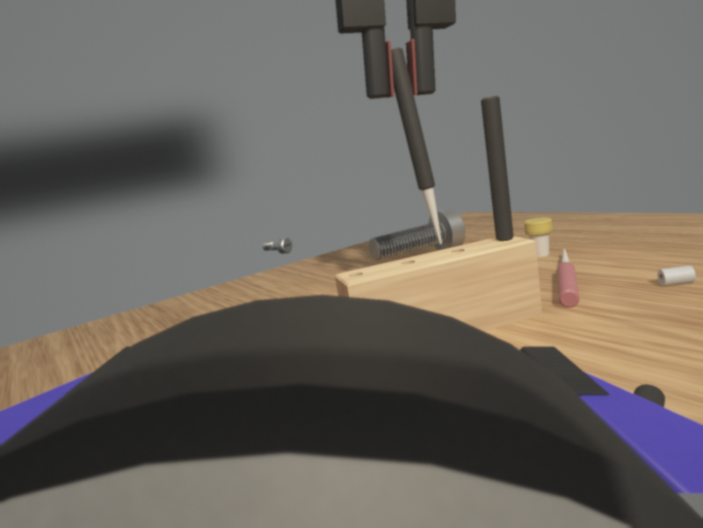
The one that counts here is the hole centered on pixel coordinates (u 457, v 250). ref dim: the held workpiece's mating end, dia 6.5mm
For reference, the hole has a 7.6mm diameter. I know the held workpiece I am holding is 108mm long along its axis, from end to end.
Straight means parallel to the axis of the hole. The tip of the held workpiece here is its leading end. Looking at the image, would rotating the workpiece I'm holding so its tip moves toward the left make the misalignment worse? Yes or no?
No

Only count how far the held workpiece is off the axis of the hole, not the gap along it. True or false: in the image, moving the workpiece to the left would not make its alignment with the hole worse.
False

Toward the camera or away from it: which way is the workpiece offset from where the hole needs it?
Away

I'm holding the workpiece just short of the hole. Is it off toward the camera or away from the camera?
It's off away from the camera.
